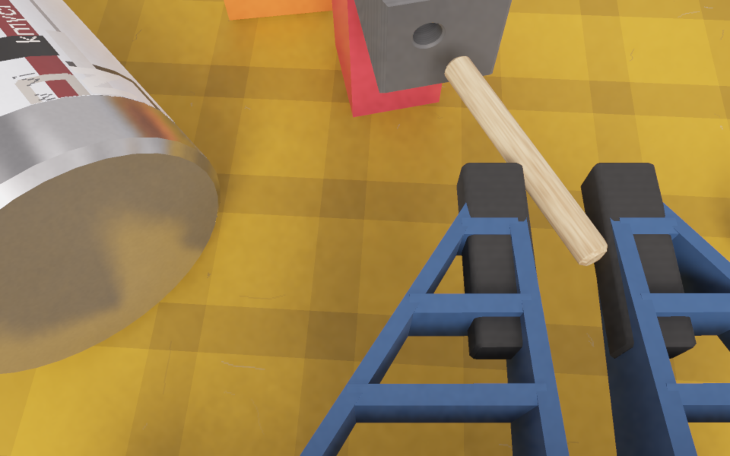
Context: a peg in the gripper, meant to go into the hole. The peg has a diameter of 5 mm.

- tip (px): (455, 64)
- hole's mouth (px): (428, 36)
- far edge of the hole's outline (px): (431, 45)
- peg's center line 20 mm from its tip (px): (518, 151)
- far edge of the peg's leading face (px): (457, 70)
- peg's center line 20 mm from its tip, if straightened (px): (488, 161)
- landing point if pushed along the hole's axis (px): (445, 36)
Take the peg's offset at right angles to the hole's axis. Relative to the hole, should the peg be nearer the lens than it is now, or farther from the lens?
Nearer
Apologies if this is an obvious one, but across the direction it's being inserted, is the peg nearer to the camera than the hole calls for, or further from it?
further
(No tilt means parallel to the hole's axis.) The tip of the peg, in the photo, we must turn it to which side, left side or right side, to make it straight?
right
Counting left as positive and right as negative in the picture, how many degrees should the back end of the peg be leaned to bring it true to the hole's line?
14°
